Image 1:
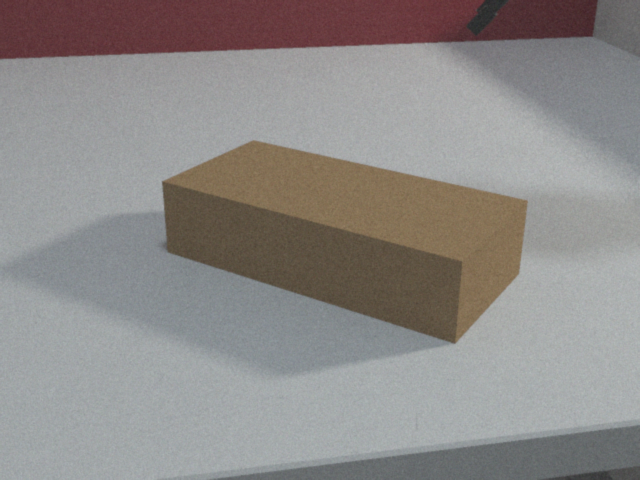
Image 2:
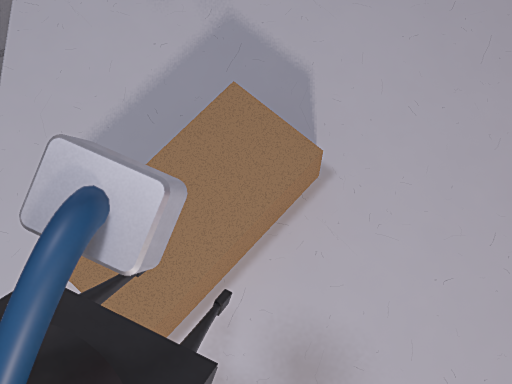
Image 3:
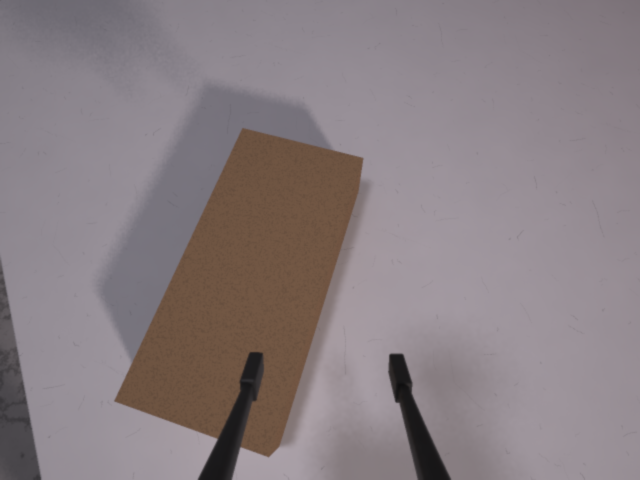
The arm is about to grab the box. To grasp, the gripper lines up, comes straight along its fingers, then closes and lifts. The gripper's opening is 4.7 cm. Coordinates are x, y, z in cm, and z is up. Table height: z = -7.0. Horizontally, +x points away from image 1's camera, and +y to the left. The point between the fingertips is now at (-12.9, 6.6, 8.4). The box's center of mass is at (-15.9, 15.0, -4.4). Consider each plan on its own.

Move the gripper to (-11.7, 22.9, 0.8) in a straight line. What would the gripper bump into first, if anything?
Nothing

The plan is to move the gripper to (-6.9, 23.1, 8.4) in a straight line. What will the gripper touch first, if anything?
Nothing

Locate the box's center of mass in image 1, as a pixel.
(339, 227)

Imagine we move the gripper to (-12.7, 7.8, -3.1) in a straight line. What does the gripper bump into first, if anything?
The box

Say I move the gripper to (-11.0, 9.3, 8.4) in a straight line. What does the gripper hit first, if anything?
Nothing
